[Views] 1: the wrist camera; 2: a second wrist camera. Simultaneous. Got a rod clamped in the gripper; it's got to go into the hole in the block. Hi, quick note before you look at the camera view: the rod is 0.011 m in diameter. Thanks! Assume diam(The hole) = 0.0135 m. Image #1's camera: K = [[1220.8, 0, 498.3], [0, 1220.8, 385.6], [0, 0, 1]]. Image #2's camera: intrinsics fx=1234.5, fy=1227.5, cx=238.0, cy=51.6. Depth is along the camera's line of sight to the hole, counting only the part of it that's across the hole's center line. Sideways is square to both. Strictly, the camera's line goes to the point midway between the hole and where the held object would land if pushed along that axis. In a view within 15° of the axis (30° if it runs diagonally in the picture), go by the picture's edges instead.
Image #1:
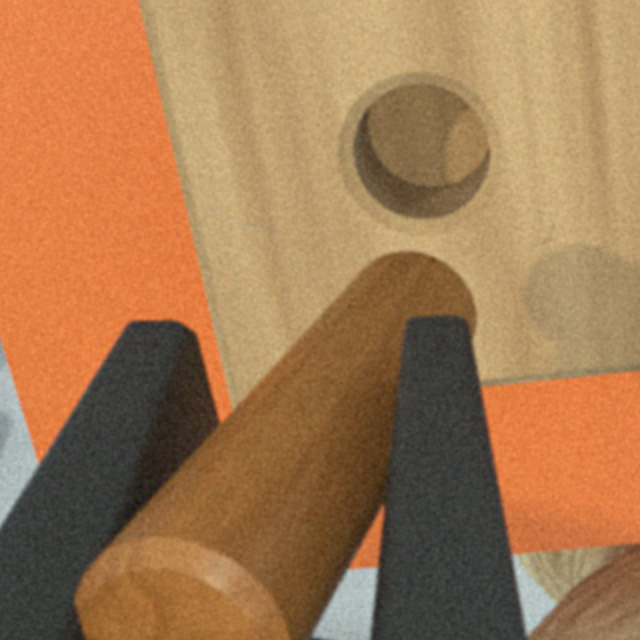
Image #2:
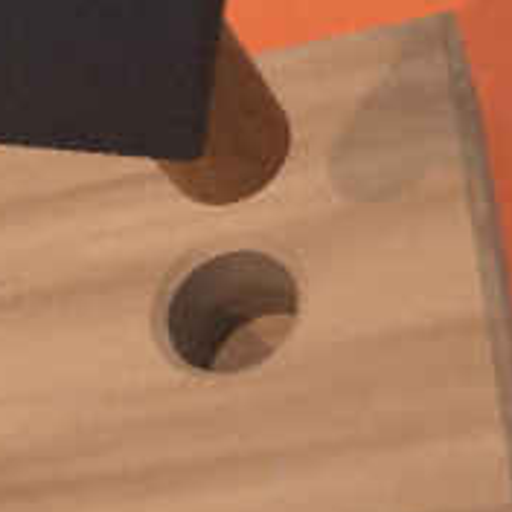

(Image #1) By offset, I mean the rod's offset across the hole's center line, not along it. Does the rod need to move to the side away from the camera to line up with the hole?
No

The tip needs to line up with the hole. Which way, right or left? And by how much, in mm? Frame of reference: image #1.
Left, 3 mm

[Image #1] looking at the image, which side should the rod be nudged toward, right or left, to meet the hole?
left

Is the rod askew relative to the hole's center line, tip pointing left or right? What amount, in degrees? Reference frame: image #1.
Right, 8.8 degrees

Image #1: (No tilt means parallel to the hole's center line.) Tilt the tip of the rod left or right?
Left
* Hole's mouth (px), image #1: [420, 156]
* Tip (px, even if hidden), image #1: [414, 310]
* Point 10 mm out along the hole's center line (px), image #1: [412, 181]
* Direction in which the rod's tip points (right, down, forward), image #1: [0.17, -0.39, 0.91]
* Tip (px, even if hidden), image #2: [231, 150]
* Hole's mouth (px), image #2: [227, 302]
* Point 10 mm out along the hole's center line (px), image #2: [193, 247]
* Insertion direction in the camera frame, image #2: [0.31, 0.65, 0.70]
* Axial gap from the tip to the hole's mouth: 22 mm
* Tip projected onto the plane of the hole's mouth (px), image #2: [305, 288]
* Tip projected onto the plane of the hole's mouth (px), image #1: [432, 232]

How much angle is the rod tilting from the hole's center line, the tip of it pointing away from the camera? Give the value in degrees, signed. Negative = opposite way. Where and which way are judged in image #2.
7.2
